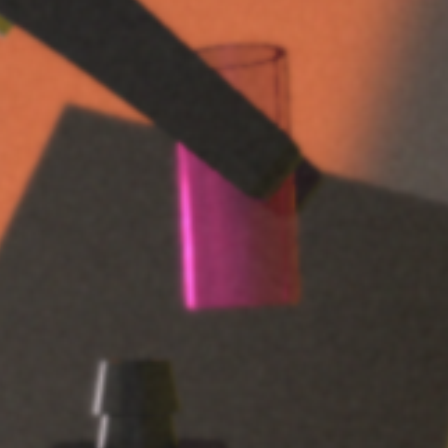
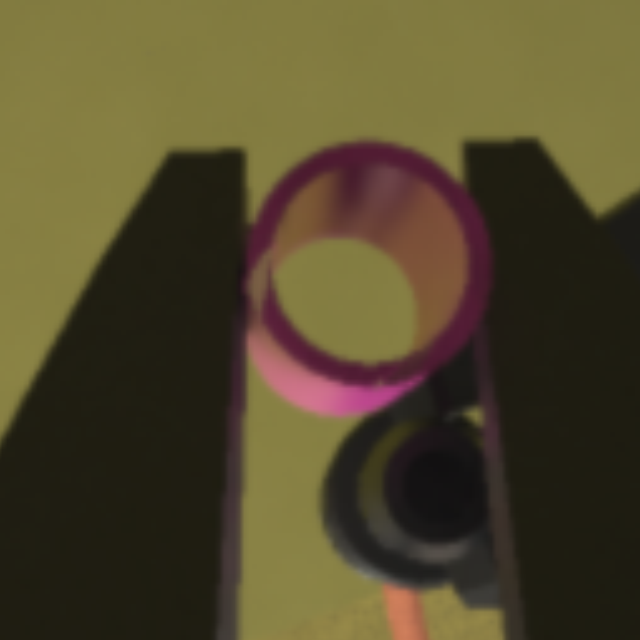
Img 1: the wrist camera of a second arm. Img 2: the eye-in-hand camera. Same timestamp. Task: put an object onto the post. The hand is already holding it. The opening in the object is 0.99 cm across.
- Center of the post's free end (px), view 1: [135, 360]
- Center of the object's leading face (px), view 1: [242, 305]
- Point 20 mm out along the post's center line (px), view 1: [130, 172]
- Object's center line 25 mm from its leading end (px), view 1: [231, 75]
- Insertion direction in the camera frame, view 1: [0.03, 1.00, -0.01]
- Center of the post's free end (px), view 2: [438, 485]
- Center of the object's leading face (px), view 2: [339, 315]
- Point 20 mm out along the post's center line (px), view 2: [463, 476]
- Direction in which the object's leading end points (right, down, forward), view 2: [-0.04, 0.28, 0.96]
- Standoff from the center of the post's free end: 6 mm
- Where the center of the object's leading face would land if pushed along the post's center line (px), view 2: [337, 325]
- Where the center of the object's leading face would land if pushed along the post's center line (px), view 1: [244, 356]

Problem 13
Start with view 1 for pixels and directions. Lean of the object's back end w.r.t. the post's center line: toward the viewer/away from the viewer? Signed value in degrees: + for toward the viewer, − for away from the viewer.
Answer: 2

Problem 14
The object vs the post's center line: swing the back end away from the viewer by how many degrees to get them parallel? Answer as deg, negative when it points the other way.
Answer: 2

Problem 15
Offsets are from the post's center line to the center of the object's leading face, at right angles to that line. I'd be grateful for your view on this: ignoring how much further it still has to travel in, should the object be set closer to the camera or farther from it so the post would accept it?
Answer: closer

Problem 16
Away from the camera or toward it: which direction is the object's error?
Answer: Away from the camera.

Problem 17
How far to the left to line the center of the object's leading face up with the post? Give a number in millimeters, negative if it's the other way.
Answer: 12

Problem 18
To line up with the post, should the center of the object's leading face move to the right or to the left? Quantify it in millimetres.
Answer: Left, 12 mm
